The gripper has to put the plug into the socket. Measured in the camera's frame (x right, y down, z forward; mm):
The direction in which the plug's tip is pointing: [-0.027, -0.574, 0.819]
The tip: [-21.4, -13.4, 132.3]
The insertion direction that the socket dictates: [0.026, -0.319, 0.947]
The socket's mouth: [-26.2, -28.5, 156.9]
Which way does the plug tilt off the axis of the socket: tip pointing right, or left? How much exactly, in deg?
3 degrees left
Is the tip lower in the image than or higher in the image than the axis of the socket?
lower
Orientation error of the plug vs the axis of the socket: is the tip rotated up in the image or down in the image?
up
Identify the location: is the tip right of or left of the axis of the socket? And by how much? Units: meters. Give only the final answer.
0.0055 m right
